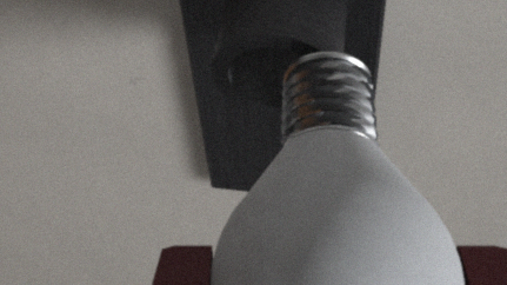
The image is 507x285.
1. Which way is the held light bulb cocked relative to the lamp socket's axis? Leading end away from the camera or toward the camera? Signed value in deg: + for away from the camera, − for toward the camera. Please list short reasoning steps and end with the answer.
If it were straight, the held light bulb would be seen about 52° from end-on
It's seen about 52° from end-on
Its tail end leans 52 - 52 = 0°
Final answer: 0

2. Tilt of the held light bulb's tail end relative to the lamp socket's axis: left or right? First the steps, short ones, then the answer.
Leading end at [327, 77]
20 mm back along its center line: [332, 220]
If it were straight, that would be at [314, 219]
The difference has a component of 18.8 px right
At about 8.98 px/mm, that's 18.8 / 8.98 = 2.1 mm
Its tail end leans asin(2.1 / 20) = 6° that way, so its leading end points left
Final answer: Right

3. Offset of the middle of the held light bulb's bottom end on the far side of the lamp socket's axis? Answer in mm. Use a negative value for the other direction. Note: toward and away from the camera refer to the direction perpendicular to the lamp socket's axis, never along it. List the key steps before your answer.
Leading end at [327, 77], lamp socket at [275, 78]
Gap along the axis ≈ 1.6 mm
Pushed straight in, it lands at [327, 68]
Its miss has a component of 17.4 px toward the camera
Scale that way ≈ 4.57 px/mm
Offset = 17.4 / 4.57 = 3.8 mm
Final answer: -3.8
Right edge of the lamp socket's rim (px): [322, 85]
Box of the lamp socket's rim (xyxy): [228, 47, 322, 107]
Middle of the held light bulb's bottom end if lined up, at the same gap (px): [273, 87]
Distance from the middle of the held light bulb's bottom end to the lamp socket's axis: 7.9 mm
